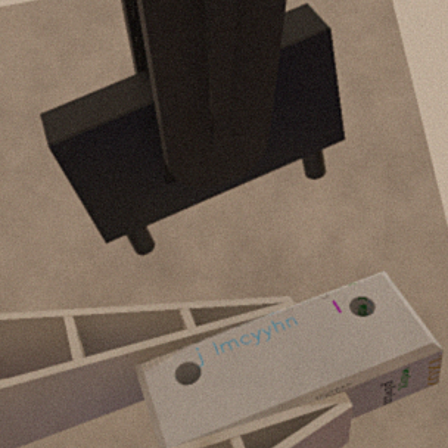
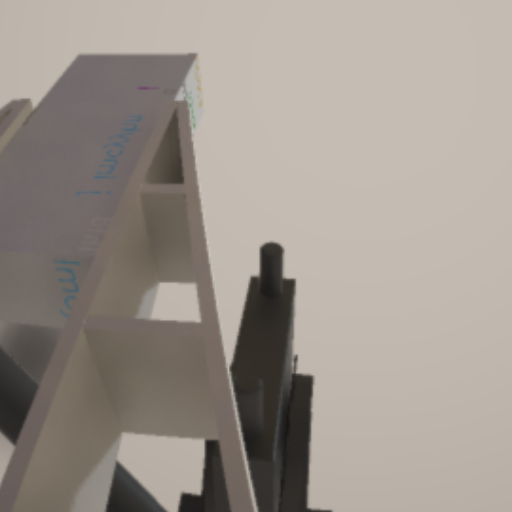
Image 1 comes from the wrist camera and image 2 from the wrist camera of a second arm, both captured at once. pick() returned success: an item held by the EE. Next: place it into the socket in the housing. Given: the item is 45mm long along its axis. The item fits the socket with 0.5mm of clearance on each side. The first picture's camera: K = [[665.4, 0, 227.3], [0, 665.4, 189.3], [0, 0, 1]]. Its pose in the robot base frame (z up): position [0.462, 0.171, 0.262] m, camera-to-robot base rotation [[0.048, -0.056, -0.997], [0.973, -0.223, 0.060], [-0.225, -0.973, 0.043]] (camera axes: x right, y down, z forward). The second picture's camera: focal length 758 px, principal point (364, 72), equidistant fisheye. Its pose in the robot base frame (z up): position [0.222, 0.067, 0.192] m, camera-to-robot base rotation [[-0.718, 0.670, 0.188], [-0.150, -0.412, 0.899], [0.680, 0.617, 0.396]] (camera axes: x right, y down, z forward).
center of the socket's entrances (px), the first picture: (277, 339)
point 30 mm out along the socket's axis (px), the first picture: (266, 256)
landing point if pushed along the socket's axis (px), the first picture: (242, 271)
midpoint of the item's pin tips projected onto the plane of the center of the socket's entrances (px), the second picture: (251, 210)
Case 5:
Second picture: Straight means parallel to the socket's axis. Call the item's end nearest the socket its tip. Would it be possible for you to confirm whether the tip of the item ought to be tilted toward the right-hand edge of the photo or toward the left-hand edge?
It ought to be tilted toward the left-hand edge.
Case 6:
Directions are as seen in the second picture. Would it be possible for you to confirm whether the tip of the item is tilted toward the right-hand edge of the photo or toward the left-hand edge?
It is tilted toward the right-hand edge.
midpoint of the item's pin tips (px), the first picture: (231, 210)
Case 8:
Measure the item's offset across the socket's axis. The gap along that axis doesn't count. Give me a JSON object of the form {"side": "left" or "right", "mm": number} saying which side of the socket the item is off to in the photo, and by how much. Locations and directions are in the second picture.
{"side": "right", "mm": 23}
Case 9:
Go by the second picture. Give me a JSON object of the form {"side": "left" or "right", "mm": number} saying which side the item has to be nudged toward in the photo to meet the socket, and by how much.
{"side": "left", "mm": 23}
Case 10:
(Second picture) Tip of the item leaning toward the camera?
No
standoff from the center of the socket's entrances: 23 mm
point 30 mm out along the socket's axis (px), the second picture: (148, 323)
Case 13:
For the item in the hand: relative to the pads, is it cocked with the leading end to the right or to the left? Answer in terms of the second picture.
left
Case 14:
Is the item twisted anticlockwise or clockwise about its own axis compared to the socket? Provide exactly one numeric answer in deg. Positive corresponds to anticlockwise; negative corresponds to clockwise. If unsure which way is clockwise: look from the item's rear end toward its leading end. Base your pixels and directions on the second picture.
0
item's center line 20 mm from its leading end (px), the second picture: (259, 380)
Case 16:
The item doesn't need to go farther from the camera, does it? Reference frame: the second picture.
Yes, it does.
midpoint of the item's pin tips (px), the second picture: (260, 305)
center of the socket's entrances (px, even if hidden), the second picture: (123, 206)
